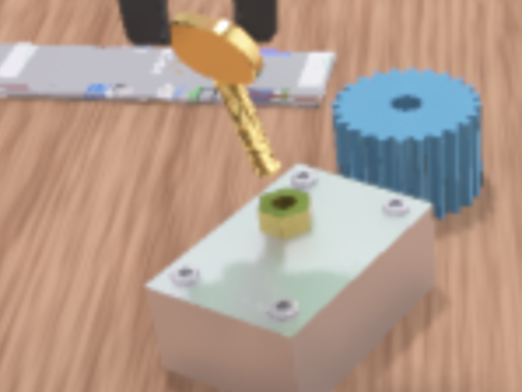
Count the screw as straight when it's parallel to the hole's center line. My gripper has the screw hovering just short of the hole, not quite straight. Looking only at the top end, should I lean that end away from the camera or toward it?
Away from the camera.
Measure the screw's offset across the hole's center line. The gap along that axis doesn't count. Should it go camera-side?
Yes.
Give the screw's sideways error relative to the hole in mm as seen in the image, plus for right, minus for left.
-2.5 mm
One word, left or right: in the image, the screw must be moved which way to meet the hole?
right
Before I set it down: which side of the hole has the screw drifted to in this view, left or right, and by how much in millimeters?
Left, 2.5 millimeters
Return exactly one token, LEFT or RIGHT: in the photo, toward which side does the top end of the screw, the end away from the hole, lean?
LEFT
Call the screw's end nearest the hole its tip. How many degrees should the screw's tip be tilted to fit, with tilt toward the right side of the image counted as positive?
-11.6°
